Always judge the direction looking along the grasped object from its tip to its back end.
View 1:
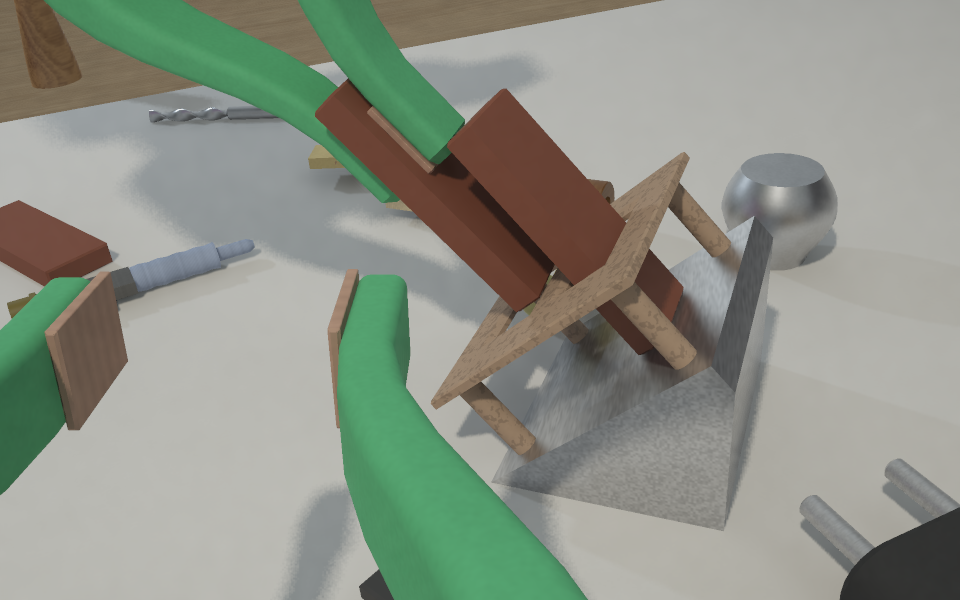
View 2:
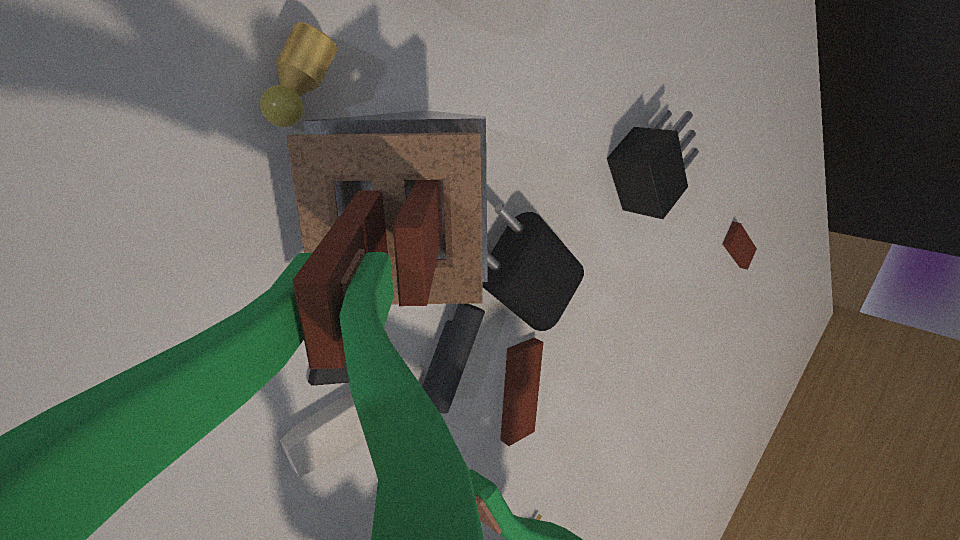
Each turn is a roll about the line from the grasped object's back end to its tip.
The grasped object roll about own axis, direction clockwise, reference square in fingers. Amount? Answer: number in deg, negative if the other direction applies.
0
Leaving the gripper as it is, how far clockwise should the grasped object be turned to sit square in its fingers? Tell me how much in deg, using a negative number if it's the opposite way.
0
